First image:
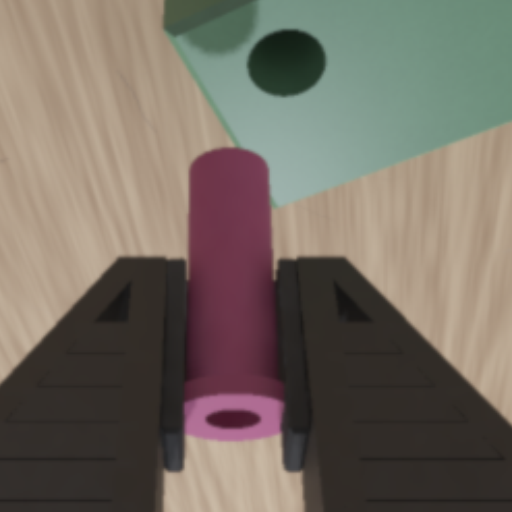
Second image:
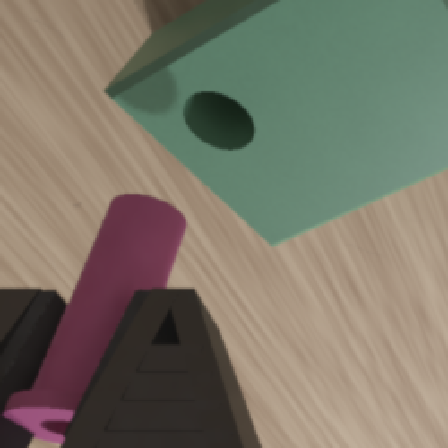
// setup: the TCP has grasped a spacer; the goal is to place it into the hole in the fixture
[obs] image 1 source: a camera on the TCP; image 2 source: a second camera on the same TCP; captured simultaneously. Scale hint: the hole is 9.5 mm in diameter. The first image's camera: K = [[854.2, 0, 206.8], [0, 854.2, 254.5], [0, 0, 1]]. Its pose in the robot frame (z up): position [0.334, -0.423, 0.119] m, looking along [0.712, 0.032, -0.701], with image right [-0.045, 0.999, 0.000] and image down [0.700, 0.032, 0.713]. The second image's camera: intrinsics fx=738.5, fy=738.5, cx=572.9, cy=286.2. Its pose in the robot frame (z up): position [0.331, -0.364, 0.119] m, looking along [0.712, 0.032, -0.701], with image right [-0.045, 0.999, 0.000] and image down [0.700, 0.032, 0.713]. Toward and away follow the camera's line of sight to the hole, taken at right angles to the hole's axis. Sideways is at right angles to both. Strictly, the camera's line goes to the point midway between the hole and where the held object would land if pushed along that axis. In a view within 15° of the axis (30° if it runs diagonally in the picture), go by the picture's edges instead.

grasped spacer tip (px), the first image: (228, 172)
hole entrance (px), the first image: (286, 64)
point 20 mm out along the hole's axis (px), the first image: (299, 171)
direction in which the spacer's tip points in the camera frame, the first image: [0.00, -0.85, 0.53]
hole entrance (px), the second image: (219, 121)
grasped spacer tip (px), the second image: (149, 215)
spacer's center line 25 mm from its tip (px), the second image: (83, 389)
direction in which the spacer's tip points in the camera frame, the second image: [0.00, -0.85, 0.53]
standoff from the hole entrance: 12.9 mm
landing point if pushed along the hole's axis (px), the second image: (185, 157)
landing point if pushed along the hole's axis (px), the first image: (227, 105)

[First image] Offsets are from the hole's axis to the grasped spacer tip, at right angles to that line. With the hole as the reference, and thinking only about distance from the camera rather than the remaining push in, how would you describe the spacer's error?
Further from the camera than the target

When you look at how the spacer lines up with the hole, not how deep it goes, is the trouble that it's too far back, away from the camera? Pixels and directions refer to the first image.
Yes

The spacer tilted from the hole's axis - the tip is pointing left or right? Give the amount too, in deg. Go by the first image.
right, 1°

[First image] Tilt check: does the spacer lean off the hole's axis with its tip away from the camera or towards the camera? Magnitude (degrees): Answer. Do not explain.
towards, 13°

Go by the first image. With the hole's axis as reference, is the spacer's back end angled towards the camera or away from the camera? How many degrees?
away, 13°
